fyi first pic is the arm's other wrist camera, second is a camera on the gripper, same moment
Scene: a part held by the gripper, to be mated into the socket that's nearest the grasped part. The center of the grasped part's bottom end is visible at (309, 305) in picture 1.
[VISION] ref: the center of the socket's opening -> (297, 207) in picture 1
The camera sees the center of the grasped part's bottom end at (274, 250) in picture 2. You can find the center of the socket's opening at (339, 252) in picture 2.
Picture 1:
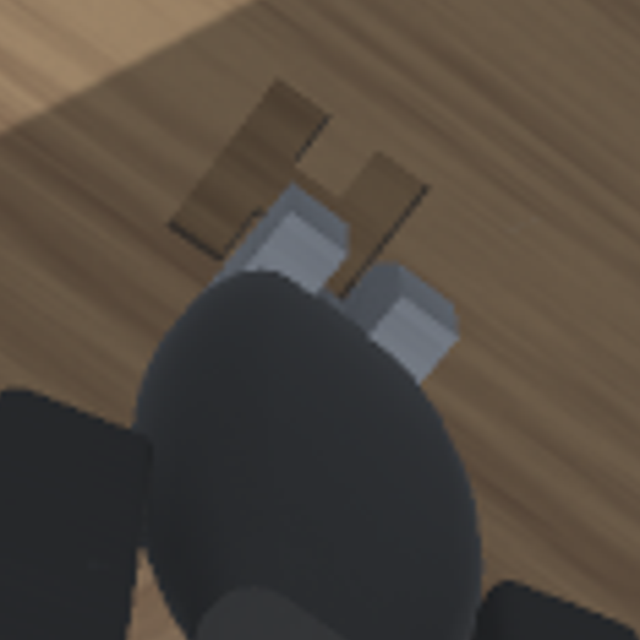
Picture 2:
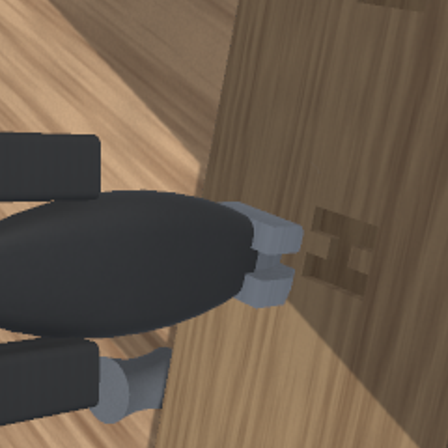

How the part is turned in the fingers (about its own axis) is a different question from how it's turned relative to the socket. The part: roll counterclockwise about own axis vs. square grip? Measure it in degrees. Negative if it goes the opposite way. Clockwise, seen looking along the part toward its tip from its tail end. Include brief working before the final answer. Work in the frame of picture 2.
Across its tip, its midline runs from (268, 278) to (280, 223)
Square in the fingers, that would run from (274, 279) to (274, 222)
So it's rolled about 15° clockwise
Answer: -15
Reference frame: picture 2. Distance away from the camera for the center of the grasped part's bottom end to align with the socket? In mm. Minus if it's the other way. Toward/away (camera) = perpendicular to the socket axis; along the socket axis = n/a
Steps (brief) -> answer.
Picture 2: tip at (274, 250), socket at (339, 252)
Picture 1: tip at (309, 305), socket at (297, 207)
Let g be the gap along the axis, d the offset away from picture 2's camera, and s the offset downward in picture 2
s ≈ -1.3 mm
In picture 2 it looks 11.1 mm out along the axis: 0.56 g + 0.83 d = 11.1
In picture 1 it looks 6.8 mm out along the axis: 0.26 g - 0.94 d - 0.23 s = 6.8
Solving: g = 21.3 mm, d = -1.0 mm
Answer: 1.0
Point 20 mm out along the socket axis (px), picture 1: (295, 281)
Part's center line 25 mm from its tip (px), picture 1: (308, 420)
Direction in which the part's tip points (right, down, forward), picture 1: [0.00, -0.38, 0.92]
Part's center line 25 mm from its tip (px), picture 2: (179, 258)
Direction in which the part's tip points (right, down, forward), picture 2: [0.73, 0.03, 0.68]
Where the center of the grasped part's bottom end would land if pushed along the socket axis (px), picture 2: (343, 245)
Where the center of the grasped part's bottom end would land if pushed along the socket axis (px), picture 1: (310, 224)
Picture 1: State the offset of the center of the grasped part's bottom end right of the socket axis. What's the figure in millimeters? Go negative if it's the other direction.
1.0
